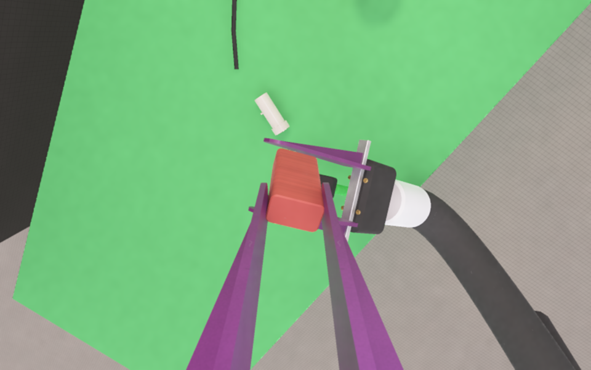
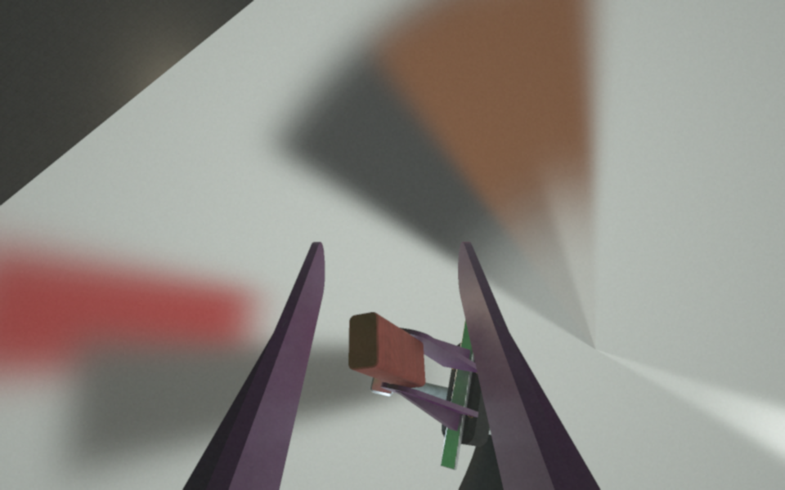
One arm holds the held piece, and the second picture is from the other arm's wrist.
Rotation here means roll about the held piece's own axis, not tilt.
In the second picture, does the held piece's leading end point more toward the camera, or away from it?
toward
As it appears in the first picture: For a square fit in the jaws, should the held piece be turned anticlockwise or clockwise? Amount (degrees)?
anticlockwise, 16°
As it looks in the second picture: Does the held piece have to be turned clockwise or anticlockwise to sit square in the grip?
clockwise
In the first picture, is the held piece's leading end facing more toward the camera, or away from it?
away
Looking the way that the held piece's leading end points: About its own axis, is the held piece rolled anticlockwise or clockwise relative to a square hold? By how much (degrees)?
clockwise, 16°
